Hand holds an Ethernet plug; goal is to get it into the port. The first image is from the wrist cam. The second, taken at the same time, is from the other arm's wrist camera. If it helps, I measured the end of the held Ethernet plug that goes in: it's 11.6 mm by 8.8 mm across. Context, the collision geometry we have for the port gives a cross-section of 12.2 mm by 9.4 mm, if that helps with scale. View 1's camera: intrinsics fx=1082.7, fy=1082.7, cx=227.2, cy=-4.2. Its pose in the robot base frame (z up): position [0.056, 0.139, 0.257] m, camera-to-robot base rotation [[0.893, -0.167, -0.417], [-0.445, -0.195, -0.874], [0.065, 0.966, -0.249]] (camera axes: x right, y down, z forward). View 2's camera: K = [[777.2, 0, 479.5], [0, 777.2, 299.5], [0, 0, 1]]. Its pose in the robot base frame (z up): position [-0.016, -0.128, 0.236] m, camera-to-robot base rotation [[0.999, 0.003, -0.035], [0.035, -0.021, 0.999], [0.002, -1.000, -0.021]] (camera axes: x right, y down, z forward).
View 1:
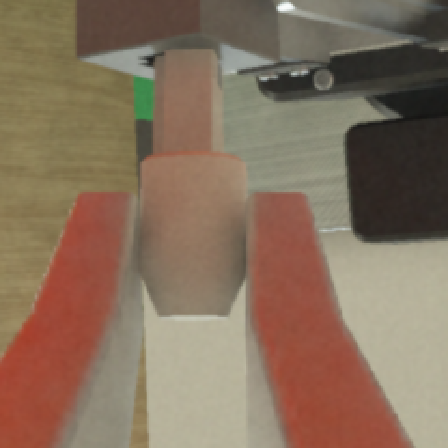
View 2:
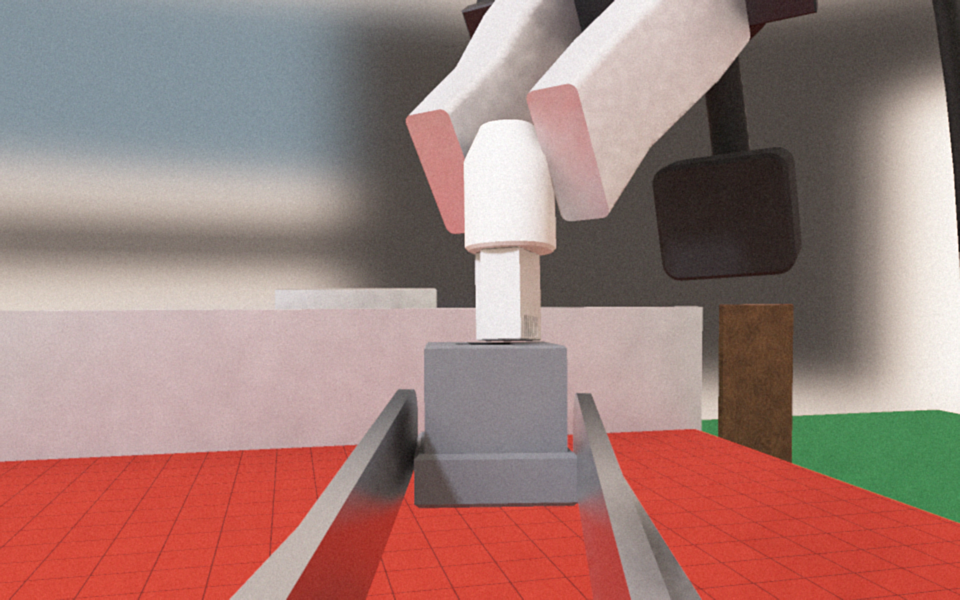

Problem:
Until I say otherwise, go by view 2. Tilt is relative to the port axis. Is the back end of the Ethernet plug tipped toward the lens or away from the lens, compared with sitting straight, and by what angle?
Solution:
Away from the lens, 3°
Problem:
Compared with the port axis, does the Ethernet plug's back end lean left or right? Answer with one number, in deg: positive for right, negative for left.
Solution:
-1
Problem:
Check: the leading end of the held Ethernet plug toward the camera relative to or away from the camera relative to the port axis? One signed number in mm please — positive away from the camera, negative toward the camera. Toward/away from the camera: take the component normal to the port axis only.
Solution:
2.1
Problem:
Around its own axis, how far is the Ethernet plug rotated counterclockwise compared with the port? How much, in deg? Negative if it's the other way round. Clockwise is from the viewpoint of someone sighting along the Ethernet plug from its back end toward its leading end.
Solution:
-24
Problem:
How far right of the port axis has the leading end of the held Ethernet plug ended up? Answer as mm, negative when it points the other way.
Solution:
3.6
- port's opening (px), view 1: (180, 61)
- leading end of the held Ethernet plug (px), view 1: (195, 58)
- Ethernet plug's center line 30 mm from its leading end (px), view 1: (193, 271)
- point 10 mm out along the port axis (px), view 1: (182, 128)
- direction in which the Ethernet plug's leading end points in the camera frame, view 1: [0.00, -0.95, 0.32]
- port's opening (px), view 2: (490, 343)
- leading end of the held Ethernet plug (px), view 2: (512, 340)
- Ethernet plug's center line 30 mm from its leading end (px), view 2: (509, 164)
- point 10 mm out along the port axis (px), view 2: (490, 283)
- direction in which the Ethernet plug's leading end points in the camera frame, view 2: [0.01, 1.00, -0.08]
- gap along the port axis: 0.5 mm
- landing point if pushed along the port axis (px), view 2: (512, 343)
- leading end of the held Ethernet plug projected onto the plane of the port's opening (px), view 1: (195, 55)
